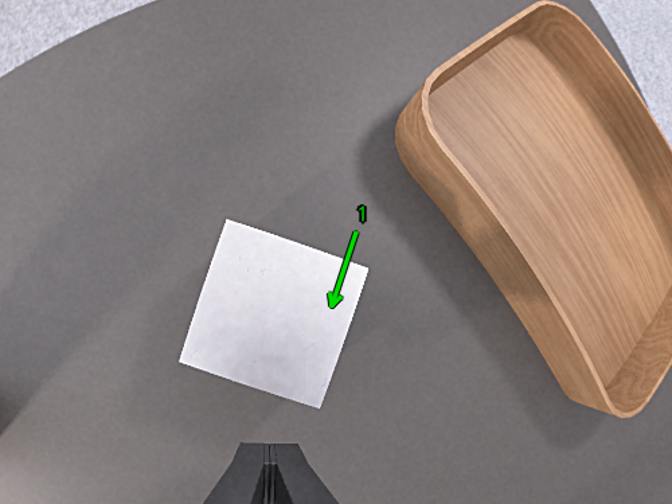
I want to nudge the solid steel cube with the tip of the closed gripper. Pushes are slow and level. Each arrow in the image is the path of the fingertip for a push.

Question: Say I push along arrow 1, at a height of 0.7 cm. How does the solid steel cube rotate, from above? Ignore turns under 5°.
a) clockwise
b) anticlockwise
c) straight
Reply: a
